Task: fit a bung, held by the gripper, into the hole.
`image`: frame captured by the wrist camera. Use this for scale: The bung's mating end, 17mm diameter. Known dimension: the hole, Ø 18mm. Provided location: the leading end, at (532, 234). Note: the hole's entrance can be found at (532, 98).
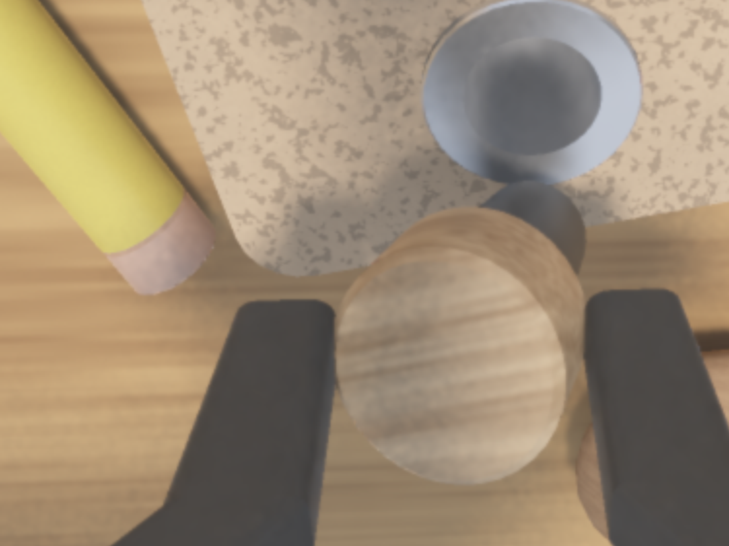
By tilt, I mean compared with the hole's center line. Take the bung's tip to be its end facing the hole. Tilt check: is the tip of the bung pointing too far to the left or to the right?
right
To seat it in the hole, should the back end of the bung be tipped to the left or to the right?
right
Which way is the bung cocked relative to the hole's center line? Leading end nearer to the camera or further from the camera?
further
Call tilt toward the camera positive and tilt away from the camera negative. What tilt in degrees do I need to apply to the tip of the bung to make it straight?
+20°
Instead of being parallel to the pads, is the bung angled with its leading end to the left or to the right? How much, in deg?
right, 18°
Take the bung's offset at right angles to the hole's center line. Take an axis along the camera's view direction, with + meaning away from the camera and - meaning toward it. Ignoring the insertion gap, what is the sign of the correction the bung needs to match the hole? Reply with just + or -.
-
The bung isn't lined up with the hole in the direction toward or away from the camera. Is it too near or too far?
Too far
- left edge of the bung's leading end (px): (479, 233)
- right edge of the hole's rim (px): (601, 92)
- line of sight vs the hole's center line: 33°
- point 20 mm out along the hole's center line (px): (541, 197)
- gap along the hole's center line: 6.7 mm
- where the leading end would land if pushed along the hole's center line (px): (530, 201)
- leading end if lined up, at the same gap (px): (535, 128)
